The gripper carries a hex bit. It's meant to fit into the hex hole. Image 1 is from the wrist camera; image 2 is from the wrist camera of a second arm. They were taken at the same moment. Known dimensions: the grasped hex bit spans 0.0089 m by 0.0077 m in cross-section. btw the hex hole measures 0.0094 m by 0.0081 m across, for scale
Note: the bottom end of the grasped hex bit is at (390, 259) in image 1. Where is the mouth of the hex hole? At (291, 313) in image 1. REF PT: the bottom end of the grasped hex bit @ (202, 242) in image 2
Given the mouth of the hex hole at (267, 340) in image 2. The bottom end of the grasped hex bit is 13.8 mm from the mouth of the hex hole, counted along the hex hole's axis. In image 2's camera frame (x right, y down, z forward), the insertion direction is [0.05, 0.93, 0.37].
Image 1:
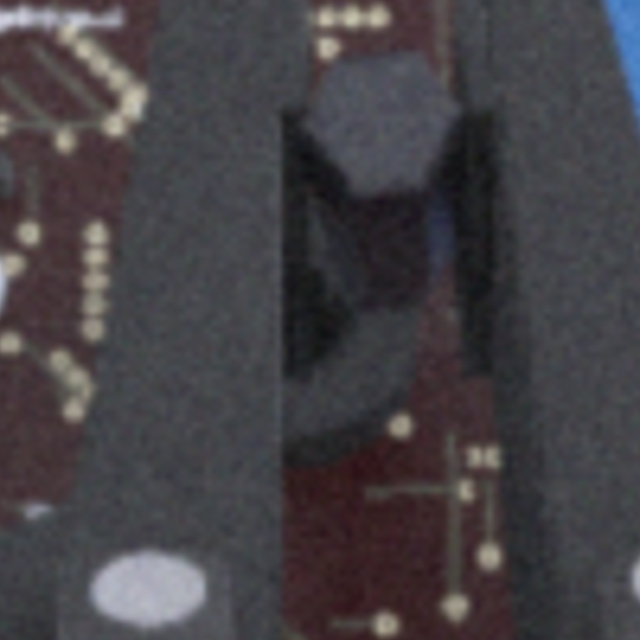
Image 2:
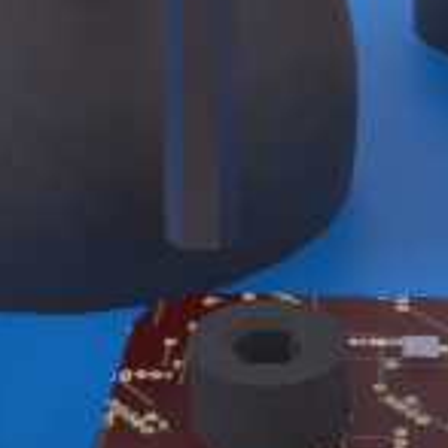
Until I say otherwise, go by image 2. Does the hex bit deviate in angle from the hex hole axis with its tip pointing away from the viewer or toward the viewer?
toward

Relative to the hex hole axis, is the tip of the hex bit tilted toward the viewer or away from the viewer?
toward

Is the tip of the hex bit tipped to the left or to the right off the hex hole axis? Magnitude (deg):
2° left

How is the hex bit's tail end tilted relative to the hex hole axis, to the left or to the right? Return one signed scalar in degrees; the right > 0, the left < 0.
2
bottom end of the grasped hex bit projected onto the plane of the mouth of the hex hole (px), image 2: (207, 340)
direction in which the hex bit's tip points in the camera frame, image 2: [0.01, 0.98, 0.22]

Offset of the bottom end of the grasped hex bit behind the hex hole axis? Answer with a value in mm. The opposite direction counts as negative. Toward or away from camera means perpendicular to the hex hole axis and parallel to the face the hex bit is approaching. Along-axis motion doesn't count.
0.7

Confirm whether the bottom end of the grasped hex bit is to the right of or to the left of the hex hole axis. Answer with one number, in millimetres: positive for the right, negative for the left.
-7.5

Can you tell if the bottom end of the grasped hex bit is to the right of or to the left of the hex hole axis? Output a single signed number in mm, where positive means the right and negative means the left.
-7.5
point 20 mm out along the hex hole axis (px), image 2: (262, 197)
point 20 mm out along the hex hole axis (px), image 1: (285, 239)

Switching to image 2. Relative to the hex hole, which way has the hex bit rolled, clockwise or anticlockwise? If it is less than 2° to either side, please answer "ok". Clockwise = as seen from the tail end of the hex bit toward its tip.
anticlockwise
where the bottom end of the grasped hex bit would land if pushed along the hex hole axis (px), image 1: (388, 309)
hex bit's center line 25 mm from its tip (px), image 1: (387, 211)
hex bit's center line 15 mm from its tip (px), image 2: (201, 124)

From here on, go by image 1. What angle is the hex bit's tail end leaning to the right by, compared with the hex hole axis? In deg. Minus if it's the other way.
-1
